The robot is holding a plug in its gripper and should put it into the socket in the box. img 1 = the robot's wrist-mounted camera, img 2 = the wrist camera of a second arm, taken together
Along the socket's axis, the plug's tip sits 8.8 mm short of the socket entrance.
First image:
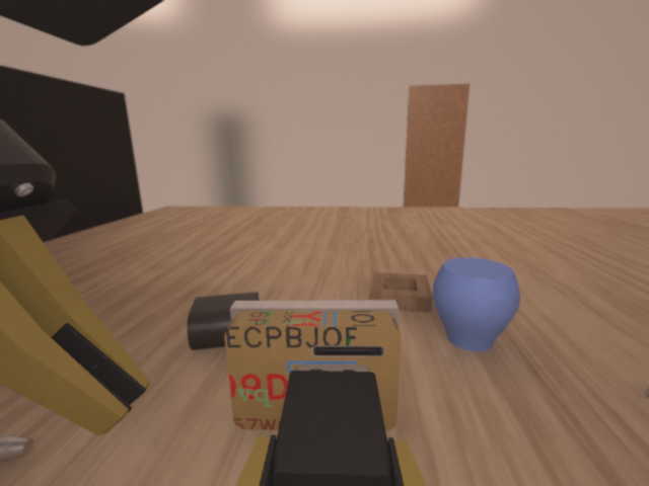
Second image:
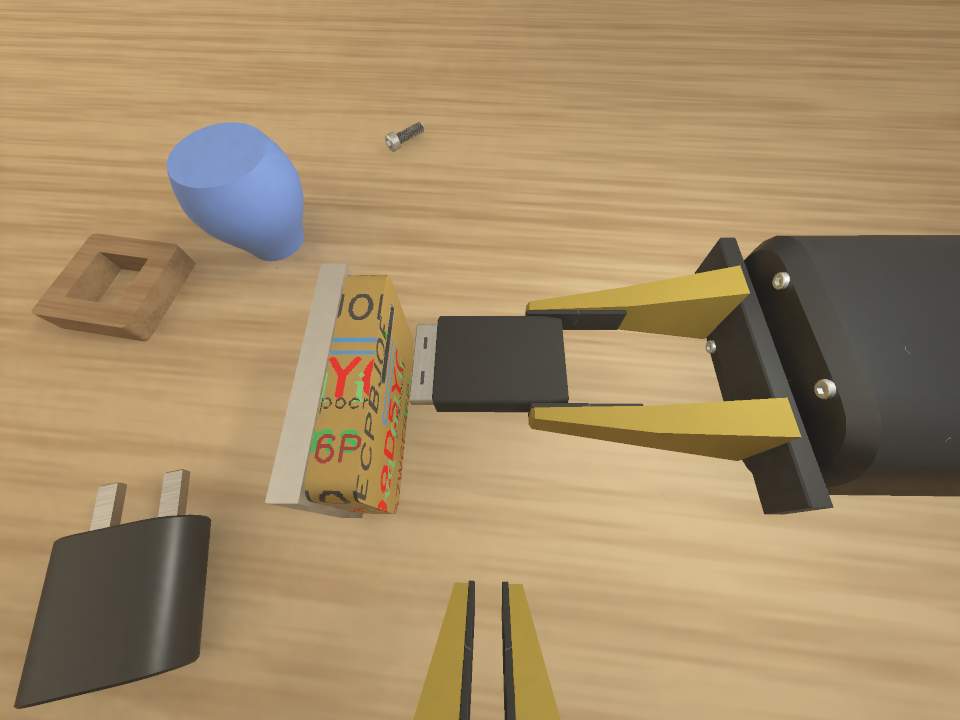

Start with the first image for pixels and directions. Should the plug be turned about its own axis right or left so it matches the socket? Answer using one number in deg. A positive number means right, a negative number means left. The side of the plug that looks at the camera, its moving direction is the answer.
-0.9

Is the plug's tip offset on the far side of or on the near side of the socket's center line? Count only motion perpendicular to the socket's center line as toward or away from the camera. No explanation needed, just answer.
far side

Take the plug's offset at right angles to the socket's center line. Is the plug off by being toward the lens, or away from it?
Away from the lens, 2 mm.

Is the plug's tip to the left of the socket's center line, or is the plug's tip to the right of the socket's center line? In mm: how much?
left, 6 mm

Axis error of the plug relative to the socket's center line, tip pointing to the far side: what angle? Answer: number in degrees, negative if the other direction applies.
0.0
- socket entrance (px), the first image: [348, 351]
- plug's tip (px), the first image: [332, 369]
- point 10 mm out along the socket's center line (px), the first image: [349, 366]
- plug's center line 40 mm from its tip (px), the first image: [331, 460]
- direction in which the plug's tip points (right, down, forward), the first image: [0.03, -0.27, 0.96]
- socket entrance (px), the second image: [388, 342]
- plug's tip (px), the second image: [414, 362]
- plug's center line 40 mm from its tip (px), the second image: [537, 363]
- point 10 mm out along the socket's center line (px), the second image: [418, 342]
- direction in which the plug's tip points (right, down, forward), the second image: [-1.00, 0.00, 0.03]
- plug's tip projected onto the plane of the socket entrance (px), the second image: [387, 362]
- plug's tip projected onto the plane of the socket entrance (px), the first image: [332, 356]

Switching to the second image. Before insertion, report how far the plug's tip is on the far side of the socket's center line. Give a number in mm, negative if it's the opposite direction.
-1

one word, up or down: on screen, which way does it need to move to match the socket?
up

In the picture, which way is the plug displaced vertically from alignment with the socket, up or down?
Down
